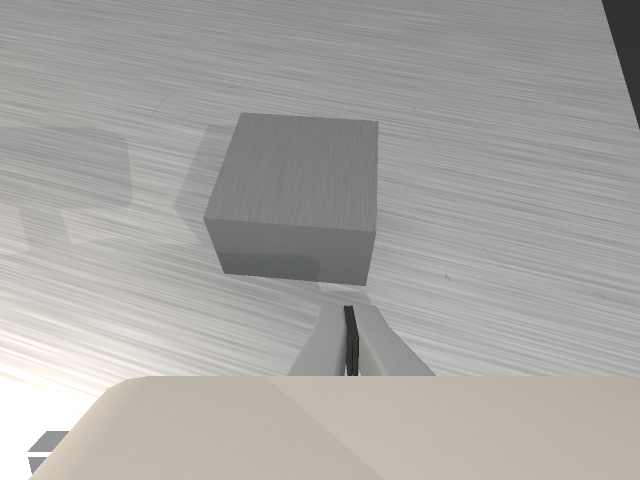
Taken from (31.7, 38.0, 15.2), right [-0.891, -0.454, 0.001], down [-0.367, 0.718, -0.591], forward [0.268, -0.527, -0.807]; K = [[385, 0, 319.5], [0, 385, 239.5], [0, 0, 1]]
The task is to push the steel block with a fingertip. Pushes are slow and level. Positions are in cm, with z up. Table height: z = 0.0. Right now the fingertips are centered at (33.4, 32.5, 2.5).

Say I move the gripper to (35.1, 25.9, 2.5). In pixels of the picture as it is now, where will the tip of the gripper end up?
(374, 185)

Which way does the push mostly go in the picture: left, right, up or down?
up

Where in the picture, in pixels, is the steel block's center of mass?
(301, 196)

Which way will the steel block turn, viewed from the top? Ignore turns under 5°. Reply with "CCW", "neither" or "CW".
CCW

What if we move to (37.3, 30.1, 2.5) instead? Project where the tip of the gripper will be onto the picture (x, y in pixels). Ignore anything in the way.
(287, 233)

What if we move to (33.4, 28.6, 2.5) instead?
(388, 242)

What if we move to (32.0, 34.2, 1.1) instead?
(360, 395)

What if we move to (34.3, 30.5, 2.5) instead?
(349, 269)

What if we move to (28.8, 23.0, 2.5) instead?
(527, 190)
